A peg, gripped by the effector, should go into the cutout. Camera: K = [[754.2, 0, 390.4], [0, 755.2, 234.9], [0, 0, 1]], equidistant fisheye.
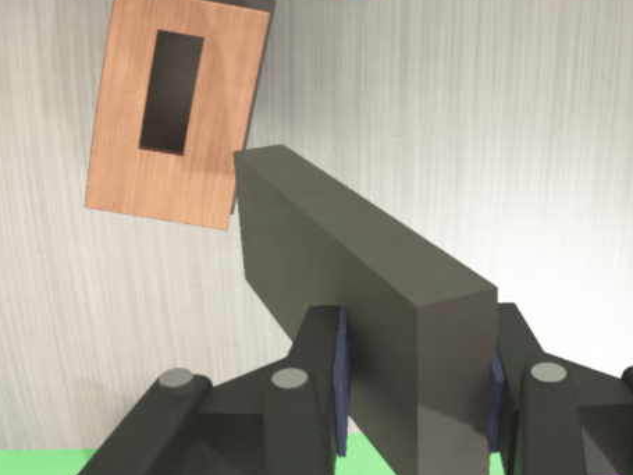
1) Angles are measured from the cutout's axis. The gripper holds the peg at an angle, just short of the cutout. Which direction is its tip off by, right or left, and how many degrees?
Left, 15.1 degrees
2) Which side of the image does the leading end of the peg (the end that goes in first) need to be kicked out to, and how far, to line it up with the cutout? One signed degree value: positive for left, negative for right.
-15.1°
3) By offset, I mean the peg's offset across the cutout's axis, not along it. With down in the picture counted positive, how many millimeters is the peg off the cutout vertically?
25.5 mm
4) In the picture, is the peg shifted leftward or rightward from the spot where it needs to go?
It's shifted rightward.
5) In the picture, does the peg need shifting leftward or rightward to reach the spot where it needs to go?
It needs shifting leftward.
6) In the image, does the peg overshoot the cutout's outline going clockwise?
No.
